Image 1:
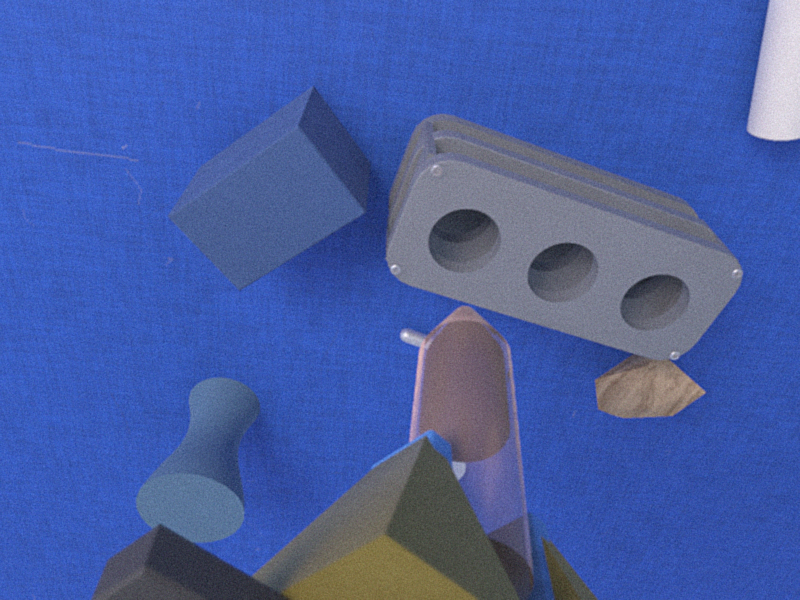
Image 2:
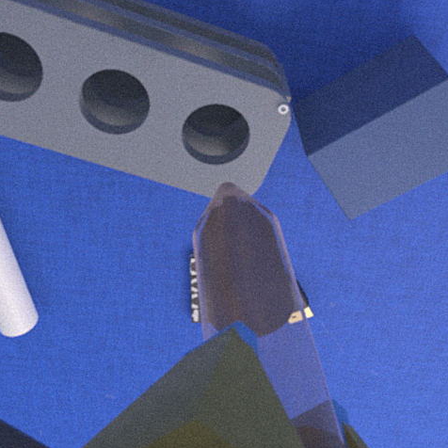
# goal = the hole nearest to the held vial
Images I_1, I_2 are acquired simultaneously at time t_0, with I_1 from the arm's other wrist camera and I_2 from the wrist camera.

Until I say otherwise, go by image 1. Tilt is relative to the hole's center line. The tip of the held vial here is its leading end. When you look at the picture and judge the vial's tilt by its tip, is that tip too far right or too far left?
The tip is too far right.
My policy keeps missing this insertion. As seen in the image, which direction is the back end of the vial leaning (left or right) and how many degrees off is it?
Left, 4.6 degrees
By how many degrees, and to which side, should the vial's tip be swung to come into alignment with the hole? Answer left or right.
4.6 degrees, left
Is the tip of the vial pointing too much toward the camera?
No
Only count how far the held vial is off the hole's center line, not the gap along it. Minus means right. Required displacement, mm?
-3.8 mm
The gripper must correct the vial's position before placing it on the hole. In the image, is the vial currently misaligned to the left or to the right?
To the left
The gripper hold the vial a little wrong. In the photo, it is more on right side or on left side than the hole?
Left side
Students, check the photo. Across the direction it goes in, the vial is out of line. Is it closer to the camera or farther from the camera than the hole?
Farther
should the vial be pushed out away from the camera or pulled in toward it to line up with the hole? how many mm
pulled in toward the camera, 1.9 mm
